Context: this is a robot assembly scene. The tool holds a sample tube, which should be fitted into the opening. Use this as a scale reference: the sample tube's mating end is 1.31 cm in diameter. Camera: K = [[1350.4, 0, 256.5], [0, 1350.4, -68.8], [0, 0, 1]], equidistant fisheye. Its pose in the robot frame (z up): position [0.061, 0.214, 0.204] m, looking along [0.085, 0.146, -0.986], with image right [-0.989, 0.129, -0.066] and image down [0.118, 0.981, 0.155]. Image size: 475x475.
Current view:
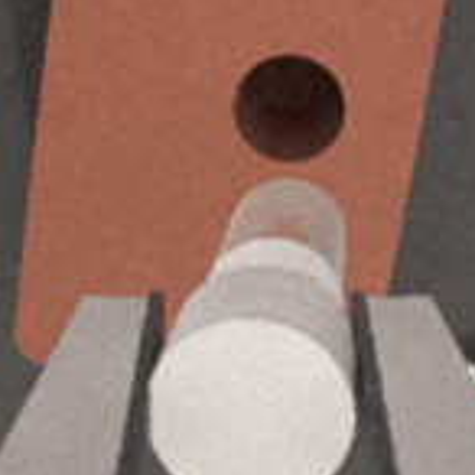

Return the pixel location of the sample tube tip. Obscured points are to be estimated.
(287, 232)

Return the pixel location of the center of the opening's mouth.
(289, 109)

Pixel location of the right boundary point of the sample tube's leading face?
(338, 239)

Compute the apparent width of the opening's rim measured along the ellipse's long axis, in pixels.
113 px

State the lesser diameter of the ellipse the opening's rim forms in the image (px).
107 px

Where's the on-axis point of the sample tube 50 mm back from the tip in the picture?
(254, 394)

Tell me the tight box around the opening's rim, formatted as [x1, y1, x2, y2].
[232, 54, 345, 162]

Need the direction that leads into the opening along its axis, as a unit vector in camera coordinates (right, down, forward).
[0.07, -0.16, 0.99]

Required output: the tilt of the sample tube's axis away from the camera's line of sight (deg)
15 degrees

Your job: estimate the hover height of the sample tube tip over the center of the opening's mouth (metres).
0.031 m

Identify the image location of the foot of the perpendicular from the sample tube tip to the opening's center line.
(277, 186)

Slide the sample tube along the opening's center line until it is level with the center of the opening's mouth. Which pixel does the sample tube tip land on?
(298, 148)

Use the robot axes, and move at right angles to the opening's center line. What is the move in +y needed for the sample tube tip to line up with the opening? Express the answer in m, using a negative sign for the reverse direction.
-0.006

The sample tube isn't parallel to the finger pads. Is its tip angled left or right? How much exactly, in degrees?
Right, 4 degrees

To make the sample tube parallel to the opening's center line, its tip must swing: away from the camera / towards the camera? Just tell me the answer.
Towards

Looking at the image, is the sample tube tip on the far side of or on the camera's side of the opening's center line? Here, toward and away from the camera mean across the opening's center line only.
Far side

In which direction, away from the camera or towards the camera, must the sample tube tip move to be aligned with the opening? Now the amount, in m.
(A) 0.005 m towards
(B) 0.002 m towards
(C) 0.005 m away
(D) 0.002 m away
A

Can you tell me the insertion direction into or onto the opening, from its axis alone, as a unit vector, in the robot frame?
[0.00, 0.00, -1.00]

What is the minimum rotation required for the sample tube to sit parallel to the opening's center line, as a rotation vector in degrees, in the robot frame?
[-7, 0, 0]

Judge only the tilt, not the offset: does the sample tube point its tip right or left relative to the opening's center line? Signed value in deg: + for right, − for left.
1

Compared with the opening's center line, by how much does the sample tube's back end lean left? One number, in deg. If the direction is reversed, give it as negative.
1

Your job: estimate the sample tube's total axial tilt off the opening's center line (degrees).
7 degrees
